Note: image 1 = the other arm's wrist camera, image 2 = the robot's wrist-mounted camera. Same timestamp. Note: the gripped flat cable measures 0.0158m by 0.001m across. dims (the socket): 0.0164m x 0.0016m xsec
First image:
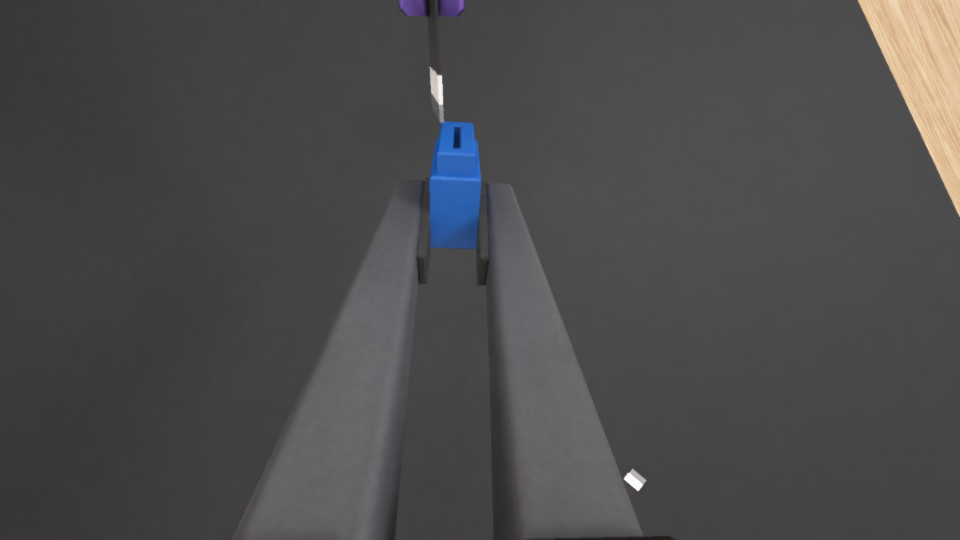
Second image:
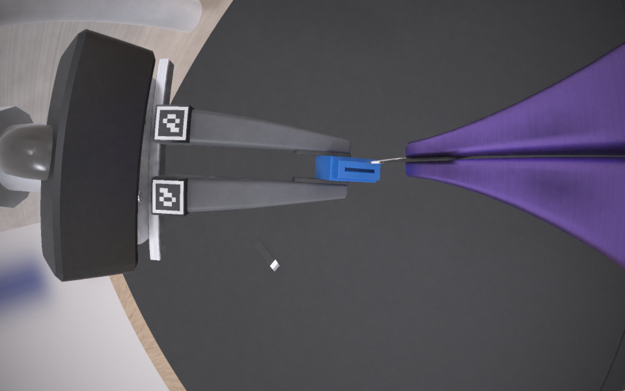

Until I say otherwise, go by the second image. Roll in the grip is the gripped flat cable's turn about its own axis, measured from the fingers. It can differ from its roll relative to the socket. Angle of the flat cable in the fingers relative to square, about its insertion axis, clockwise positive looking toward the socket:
-10°
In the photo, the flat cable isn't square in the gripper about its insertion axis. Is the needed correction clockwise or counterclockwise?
Clockwise
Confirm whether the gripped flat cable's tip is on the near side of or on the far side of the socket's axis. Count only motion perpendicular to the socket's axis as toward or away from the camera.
Far side
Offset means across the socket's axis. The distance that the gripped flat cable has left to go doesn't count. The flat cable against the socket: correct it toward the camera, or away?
toward the camera
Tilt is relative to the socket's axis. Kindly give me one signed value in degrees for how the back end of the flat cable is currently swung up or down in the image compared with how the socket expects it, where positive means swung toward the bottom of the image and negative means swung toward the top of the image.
-3°
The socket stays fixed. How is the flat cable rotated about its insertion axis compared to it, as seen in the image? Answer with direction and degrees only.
counterclockwise 10 degrees
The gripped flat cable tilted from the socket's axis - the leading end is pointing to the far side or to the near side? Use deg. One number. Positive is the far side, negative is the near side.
-3
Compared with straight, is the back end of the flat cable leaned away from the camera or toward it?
Away from the camera
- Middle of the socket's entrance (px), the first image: (456, 135)
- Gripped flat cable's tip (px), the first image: (437, 114)
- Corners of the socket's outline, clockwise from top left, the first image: (454, 125), (460, 125), (460, 148), (452, 147)
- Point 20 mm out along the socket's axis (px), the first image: (459, 39)
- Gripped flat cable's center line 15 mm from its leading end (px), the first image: (434, 46)
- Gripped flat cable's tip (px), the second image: (379, 161)
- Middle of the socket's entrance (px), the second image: (360, 170)
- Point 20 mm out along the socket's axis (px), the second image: (385, 172)
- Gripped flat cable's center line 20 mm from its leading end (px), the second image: (408, 159)
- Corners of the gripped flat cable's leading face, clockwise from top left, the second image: (366, 161), (391, 158), (392, 160), (366, 163)
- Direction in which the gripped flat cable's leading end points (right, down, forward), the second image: [-0.42, -0.06, 0.90]
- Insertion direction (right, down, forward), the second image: [-0.37, -0.11, 0.92]
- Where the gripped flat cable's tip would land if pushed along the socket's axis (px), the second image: (377, 160)
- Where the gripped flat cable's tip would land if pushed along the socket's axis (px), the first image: (437, 123)
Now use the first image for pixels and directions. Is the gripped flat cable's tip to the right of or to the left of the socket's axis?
Left
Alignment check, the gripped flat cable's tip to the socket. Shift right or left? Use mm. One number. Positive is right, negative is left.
+4.8
